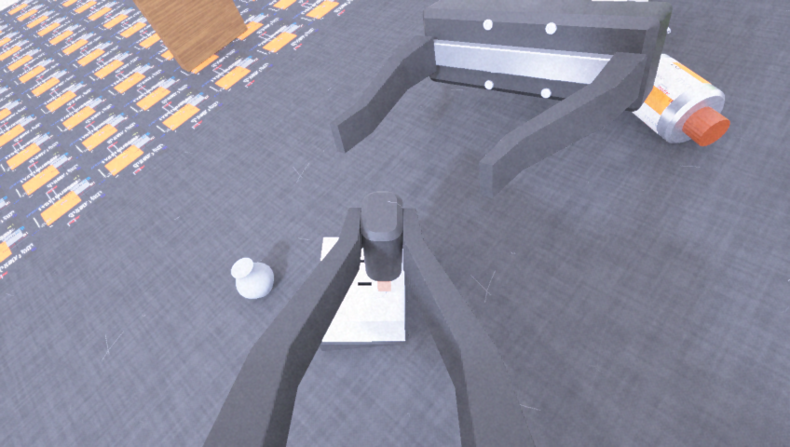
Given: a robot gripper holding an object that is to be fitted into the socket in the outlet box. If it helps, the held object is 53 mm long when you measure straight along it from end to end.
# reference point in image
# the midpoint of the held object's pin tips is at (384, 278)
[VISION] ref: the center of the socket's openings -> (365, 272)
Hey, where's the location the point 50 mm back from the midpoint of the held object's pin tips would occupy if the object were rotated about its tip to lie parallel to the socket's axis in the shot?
(377, 214)
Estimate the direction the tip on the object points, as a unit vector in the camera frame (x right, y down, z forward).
[0.00, 0.58, 0.81]
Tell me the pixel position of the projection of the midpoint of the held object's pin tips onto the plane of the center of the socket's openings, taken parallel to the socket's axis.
(384, 279)
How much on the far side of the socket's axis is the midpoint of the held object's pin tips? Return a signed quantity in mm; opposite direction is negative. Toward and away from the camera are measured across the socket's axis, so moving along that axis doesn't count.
-6
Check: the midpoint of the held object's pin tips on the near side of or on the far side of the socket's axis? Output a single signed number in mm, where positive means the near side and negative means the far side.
6
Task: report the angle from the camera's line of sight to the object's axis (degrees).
28.2 degrees
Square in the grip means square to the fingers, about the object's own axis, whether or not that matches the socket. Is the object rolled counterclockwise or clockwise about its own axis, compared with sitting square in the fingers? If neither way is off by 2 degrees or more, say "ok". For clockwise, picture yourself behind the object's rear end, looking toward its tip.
ok
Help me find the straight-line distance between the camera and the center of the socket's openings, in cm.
21.0 cm
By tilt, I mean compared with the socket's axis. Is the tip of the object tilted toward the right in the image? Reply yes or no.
no
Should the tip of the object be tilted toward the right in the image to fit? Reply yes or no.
yes
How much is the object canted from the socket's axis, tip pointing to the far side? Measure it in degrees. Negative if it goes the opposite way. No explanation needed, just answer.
1.3
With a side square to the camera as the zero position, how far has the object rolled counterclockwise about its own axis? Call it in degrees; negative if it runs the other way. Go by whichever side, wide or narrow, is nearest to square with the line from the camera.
-3.3
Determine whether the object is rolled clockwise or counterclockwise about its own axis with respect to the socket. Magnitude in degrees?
0.0 degrees
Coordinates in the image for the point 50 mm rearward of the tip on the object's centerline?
(382, 216)
